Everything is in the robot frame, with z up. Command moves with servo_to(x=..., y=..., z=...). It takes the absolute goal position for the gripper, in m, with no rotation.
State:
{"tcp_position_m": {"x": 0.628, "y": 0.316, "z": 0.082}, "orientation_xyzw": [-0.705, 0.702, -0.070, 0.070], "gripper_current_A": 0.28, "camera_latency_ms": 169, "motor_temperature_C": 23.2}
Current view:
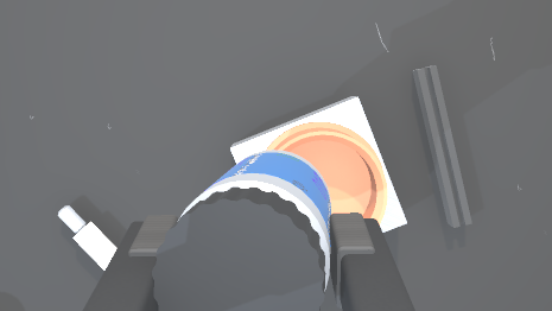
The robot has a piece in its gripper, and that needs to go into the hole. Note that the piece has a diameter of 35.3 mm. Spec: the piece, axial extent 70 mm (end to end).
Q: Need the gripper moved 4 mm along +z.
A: servo_to(x=0.628, y=0.316, z=0.086)
